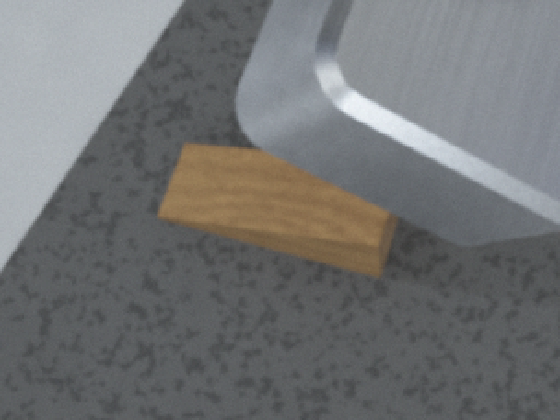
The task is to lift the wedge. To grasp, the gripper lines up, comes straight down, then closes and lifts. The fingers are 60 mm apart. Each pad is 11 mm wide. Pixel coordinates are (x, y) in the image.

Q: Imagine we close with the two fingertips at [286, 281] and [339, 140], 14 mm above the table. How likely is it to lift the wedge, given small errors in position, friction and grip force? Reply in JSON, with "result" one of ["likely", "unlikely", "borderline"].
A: {"result": "likely"}
